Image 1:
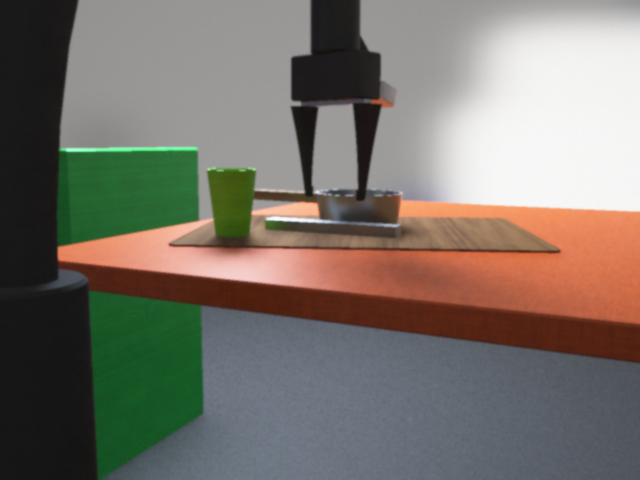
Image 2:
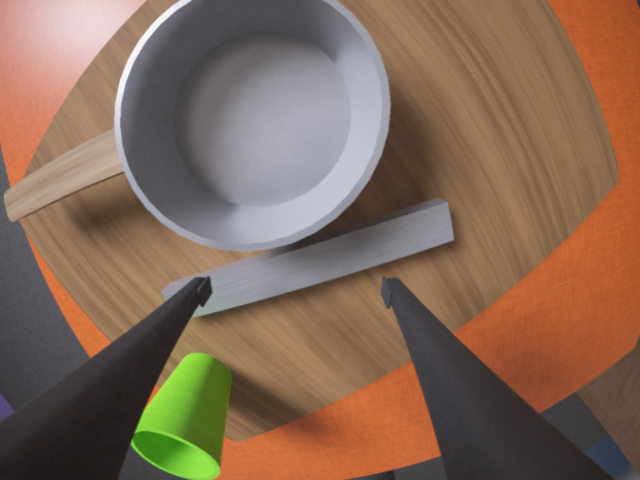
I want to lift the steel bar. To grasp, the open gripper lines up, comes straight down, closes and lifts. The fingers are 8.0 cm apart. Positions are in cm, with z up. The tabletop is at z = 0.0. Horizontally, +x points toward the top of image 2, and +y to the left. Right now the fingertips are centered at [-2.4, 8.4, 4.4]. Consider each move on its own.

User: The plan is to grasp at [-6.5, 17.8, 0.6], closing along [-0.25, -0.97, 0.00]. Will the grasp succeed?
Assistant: No.

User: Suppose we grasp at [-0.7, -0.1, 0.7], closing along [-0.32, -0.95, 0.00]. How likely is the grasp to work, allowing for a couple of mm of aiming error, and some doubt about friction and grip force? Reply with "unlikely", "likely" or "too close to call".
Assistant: unlikely
